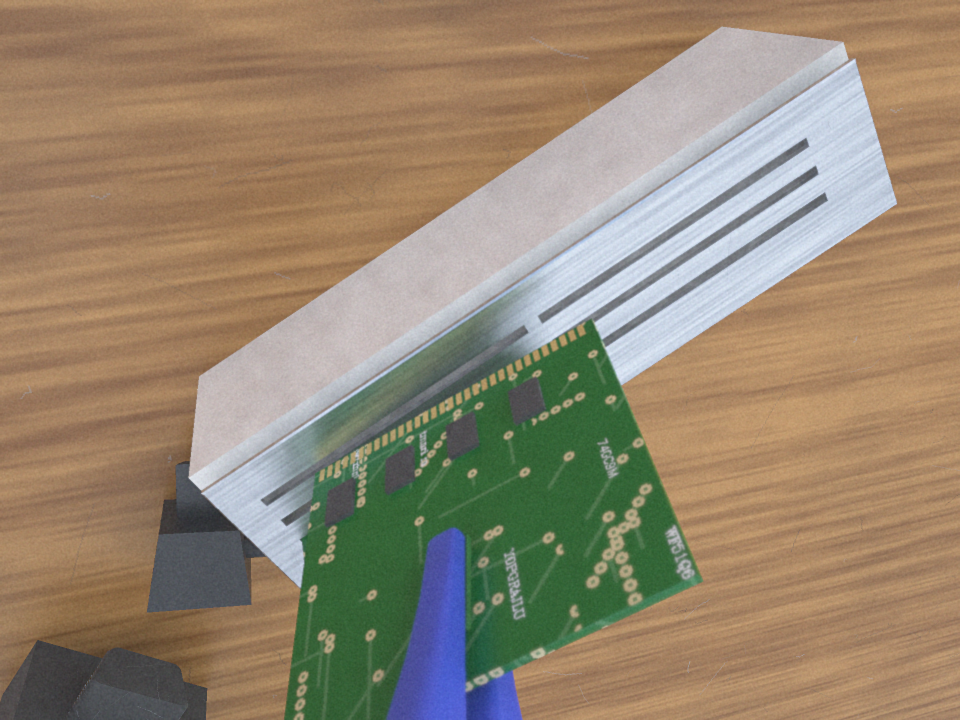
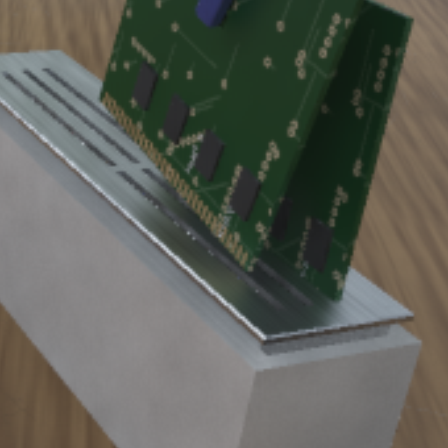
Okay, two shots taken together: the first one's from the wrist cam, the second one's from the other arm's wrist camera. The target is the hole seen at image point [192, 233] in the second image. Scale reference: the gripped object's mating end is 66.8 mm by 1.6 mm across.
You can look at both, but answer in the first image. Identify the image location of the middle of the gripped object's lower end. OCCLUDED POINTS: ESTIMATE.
(449, 401)
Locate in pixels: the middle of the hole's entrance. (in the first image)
(394, 416)
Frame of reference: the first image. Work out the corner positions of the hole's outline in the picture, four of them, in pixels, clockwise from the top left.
(262, 498), (521, 326), (526, 334), (269, 505)
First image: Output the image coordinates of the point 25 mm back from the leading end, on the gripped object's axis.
(457, 481)
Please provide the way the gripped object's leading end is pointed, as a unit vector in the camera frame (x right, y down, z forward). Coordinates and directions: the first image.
[-0.09, -0.53, 0.84]
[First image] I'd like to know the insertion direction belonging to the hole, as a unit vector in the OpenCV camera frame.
[-0.26, -0.42, 0.87]
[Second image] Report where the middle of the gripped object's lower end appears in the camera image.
(169, 178)
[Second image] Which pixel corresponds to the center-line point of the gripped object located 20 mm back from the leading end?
(193, 106)
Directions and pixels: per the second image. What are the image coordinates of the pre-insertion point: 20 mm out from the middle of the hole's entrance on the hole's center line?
(208, 152)
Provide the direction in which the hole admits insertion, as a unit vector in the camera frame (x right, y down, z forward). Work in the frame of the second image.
[-0.06, 0.89, 0.45]
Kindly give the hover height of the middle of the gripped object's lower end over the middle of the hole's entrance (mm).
7.9
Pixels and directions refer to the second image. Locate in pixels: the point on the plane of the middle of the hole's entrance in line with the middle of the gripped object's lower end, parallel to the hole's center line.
(163, 209)
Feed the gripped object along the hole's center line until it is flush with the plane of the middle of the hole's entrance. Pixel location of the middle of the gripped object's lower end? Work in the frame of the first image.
(441, 383)
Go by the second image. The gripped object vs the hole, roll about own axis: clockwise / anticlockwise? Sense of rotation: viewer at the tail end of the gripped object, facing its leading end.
anticlockwise
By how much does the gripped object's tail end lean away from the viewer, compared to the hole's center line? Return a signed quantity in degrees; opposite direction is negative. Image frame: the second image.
-9
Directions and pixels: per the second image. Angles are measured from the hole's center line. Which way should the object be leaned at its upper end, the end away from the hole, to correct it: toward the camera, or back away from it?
Back away from it
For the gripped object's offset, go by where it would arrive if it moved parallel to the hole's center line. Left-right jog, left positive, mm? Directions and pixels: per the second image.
-7.4 mm
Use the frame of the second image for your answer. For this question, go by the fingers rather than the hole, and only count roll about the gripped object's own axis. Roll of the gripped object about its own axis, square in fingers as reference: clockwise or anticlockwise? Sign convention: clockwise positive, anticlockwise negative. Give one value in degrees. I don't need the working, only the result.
8
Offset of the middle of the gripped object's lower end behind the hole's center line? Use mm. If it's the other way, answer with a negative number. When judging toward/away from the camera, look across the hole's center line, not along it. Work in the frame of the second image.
9.7
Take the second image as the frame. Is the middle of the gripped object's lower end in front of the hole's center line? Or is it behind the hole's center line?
behind
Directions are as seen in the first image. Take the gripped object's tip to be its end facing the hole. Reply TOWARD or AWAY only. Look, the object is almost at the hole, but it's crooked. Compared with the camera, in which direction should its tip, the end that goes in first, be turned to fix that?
AWAY
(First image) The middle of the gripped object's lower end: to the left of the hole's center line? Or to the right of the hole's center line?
right
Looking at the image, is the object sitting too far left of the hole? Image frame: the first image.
No
